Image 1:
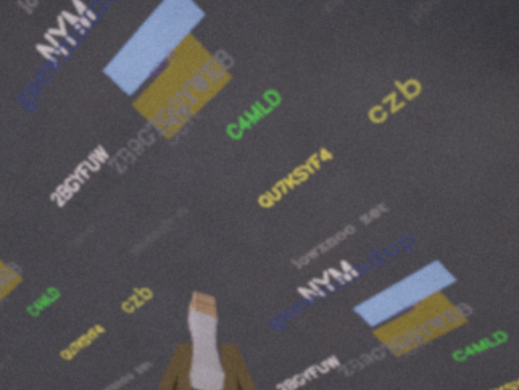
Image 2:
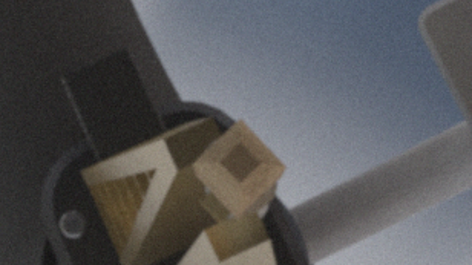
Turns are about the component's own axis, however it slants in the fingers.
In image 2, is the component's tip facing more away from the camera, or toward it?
toward
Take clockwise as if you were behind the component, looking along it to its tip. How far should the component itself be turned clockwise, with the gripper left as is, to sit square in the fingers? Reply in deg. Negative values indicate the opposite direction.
-19
